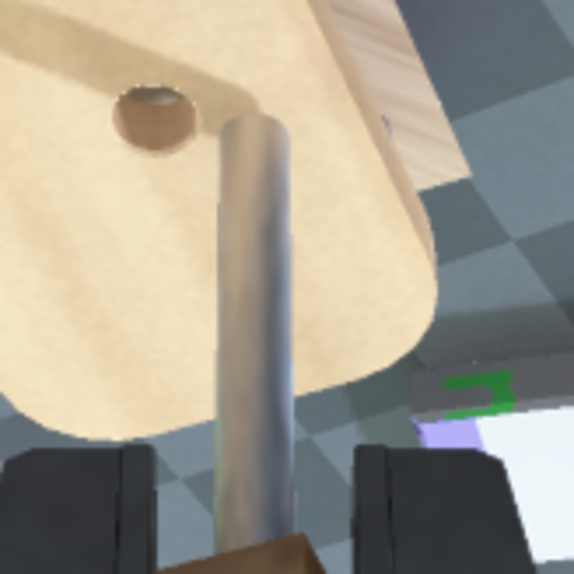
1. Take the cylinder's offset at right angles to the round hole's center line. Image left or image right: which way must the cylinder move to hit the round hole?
Image left
